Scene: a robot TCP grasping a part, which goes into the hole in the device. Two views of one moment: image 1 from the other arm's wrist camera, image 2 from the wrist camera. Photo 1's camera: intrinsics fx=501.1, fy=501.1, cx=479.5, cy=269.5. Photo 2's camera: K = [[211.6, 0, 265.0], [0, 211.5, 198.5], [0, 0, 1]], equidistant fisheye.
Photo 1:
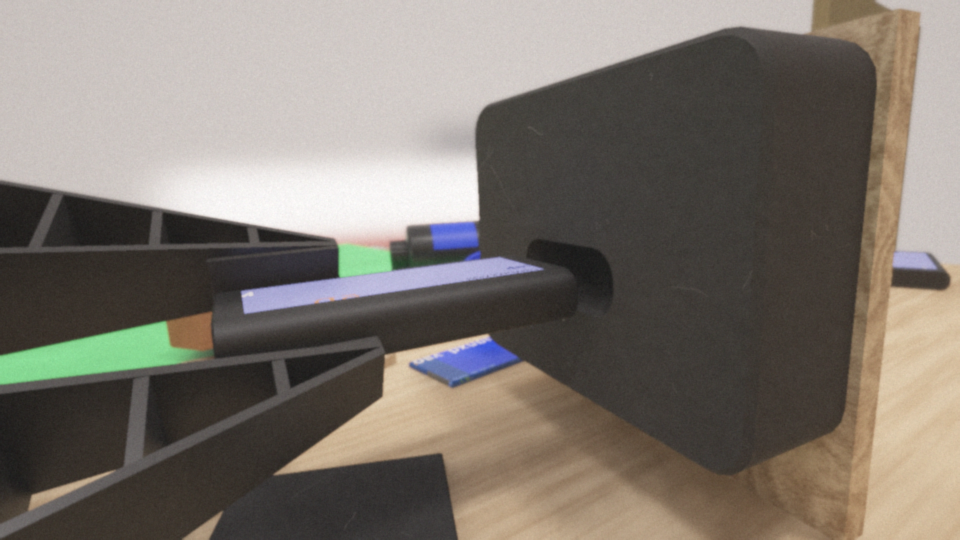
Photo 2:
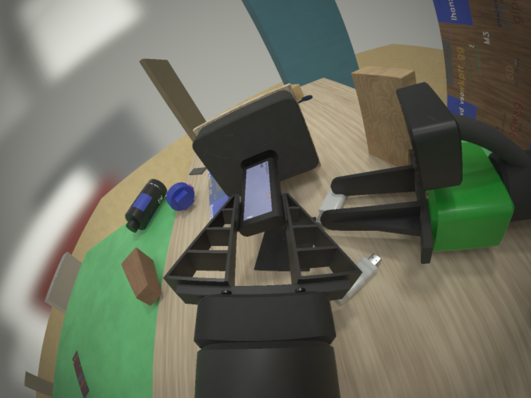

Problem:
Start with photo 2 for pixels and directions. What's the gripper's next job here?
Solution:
It's lined up and straight, so guide it straight in.
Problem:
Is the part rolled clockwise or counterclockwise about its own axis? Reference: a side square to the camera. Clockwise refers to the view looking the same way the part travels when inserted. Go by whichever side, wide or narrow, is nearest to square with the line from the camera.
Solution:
Counterclockwise
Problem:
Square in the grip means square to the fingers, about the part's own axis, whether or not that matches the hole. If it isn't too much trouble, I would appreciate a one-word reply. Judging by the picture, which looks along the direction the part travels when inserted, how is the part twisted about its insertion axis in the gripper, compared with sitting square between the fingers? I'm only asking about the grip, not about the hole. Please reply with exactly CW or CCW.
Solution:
CCW
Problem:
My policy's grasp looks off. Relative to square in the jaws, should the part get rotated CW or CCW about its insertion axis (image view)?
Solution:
CW
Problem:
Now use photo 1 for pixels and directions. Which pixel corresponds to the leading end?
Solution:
(538, 283)
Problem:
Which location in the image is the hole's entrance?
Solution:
(564, 274)
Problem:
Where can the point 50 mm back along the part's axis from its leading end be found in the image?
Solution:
(325, 318)
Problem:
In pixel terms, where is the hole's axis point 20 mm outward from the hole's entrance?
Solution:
(492, 285)
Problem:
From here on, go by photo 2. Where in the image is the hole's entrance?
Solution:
(259, 161)
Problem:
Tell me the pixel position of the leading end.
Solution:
(259, 167)
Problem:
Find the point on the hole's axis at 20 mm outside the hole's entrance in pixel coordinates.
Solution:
(259, 174)
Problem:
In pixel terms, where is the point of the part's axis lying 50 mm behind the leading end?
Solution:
(260, 206)
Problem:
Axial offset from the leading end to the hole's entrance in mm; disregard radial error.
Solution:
7.4 mm
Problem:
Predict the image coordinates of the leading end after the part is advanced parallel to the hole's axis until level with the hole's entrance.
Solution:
(259, 162)
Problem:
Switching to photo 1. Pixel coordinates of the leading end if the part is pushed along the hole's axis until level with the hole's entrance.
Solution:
(564, 279)
